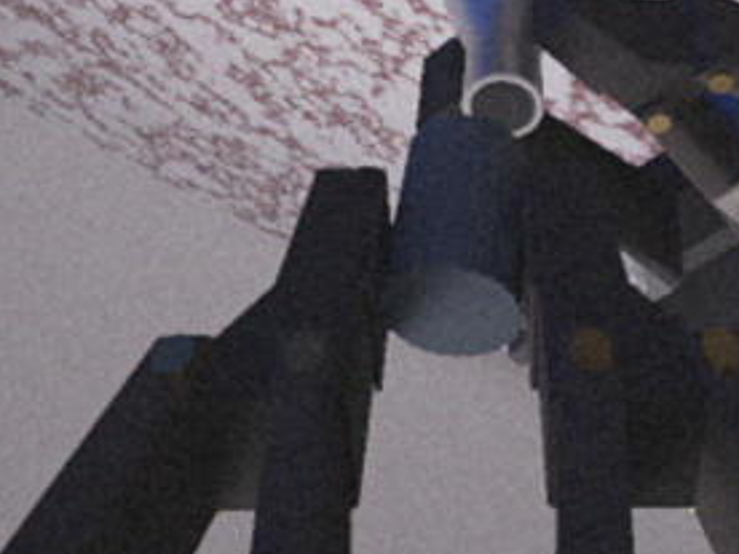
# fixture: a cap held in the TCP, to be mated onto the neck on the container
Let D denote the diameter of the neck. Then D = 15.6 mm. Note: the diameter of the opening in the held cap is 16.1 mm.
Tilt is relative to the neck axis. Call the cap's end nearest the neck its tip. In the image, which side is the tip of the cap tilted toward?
Right

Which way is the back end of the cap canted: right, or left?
It's canted left.

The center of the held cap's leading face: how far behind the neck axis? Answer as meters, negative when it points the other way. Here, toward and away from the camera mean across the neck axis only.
-0.0019

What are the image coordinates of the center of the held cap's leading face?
(467, 156)

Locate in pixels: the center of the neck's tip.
(503, 107)

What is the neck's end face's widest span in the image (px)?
82 px

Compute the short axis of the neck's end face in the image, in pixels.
64 px

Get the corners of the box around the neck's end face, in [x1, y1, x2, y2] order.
[462, 74, 543, 138]

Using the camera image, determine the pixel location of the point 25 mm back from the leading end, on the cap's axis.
(450, 303)

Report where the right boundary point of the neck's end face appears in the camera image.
(544, 110)

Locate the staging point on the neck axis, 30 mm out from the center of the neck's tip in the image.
(499, 251)

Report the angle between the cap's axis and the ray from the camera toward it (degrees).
50.1 degrees

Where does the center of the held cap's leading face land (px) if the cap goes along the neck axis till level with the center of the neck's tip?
(471, 97)

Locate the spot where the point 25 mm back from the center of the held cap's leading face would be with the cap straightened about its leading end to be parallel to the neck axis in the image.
(456, 297)
